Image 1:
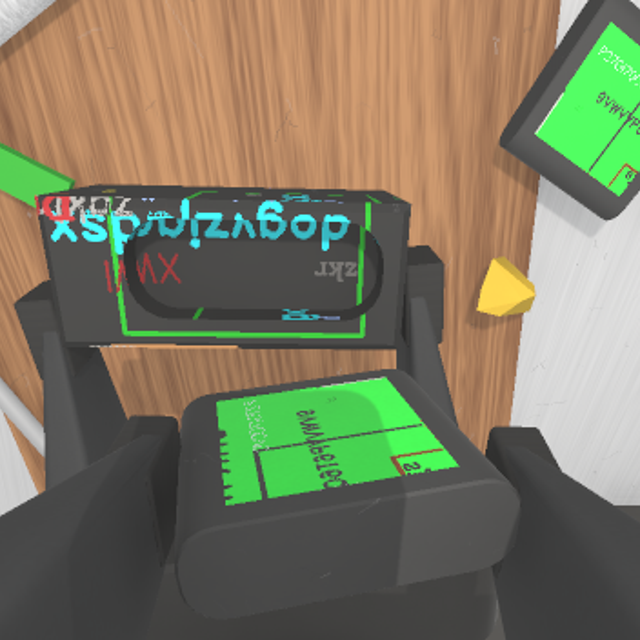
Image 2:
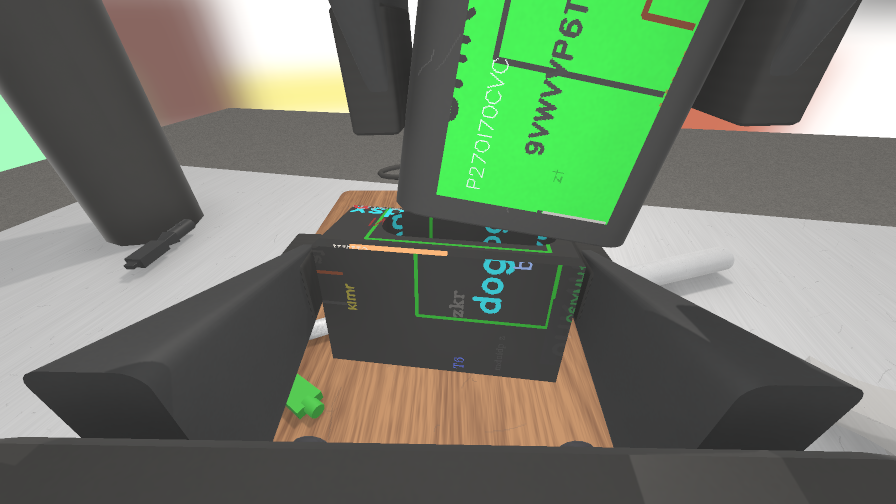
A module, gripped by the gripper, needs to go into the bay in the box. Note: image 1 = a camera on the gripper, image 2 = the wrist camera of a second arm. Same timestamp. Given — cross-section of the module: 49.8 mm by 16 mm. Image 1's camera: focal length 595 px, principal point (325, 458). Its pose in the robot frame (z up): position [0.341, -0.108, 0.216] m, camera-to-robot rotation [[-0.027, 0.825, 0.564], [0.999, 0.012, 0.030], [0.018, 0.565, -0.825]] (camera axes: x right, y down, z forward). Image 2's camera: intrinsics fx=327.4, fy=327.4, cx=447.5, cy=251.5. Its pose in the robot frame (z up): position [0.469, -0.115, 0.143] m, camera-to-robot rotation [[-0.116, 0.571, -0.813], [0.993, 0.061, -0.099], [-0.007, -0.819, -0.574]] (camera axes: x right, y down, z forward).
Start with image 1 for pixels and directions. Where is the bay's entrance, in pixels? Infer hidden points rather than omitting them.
(255, 271)
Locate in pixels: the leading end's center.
(302, 416)
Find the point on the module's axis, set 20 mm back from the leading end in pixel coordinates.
(320, 460)
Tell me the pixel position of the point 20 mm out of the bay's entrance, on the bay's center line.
(248, 292)
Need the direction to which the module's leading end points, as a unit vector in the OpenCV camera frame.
[-0.19, -0.46, 0.87]
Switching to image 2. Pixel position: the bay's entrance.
(468, 226)
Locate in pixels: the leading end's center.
(509, 217)
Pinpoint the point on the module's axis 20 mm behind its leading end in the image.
(537, 121)
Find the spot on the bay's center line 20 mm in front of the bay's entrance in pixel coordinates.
(472, 162)
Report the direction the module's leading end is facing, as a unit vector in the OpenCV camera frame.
[-0.18, 0.86, 0.48]
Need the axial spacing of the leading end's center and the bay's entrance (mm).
15
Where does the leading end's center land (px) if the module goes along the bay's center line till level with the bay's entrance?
(502, 273)
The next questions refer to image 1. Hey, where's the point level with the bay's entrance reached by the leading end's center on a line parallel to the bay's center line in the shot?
(302, 391)
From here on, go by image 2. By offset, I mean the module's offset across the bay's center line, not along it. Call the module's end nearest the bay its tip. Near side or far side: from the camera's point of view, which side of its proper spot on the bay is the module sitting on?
Near side
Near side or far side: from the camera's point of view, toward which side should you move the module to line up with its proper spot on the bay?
Far side
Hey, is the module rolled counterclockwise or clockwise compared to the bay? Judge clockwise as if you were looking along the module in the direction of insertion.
counterclockwise
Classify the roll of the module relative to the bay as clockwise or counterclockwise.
counterclockwise
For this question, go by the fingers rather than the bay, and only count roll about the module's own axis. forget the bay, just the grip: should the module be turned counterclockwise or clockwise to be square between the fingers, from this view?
clockwise
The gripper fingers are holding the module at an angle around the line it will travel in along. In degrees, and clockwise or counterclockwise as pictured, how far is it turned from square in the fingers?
6 degrees, counterclockwise
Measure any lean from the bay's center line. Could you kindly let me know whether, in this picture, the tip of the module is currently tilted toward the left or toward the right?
The tip is tilted toward the left.
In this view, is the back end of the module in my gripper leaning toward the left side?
No
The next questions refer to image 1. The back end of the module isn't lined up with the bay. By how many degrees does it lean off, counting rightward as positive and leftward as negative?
+9°
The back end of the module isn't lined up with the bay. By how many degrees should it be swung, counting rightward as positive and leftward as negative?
-9°
